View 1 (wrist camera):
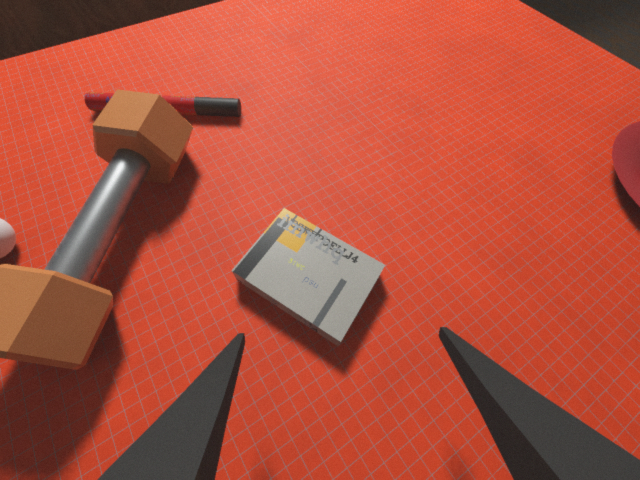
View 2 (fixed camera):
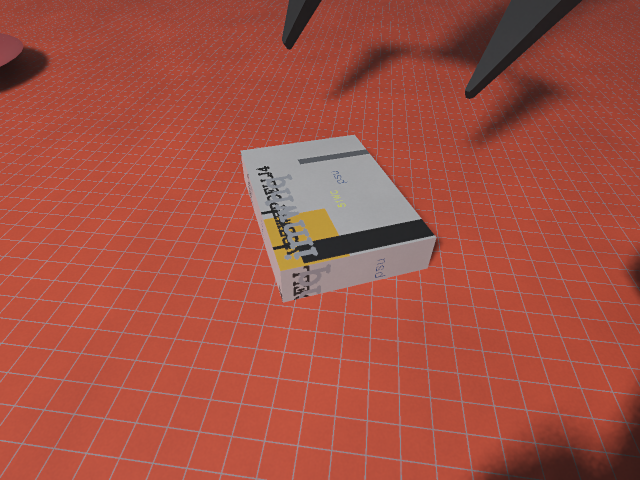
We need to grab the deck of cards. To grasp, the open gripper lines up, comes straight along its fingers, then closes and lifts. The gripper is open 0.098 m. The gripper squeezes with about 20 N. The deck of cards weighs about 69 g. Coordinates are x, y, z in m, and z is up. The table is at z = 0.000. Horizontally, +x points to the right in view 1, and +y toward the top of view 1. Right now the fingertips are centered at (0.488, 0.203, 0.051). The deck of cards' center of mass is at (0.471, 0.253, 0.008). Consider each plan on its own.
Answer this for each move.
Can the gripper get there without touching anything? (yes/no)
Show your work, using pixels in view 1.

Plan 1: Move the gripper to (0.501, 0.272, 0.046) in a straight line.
Path of the gripper's tip: (343, 334) to (358, 221)
Height above the table: 0.051 m to 0.046 m
Nothing is in the way.
Answer: yes

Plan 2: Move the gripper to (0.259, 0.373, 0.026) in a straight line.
Path of the gripper's tip: (343, 334) to (51, 124)
Height above the table: 0.051 m to 0.026 m
After 0.129 m, a finger hits the dumbbell at (94, 221).
Answer: no

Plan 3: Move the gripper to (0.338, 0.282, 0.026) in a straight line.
Path of the gripper's tip: (343, 334) to (115, 220)
Height above the table: 0.051 m to 0.026 m
After 0.100 m, a finger hits the dumbbell at (76, 283).
Answer: no

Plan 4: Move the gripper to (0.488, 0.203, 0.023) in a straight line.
Path of the gripper's tip: (343, 334) to (338, 343)
Height above the table: 0.051 m to 0.023 m
Nothing is in the way.
Answer: yes

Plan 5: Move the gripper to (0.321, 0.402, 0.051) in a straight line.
Path of the gripper's tip: (343, 334) to (124, 74)
Height above the table: 0.051 m to 0.051 m
After 0.175 m, a finger hits the dumbbell at (102, 132).
Answer: no
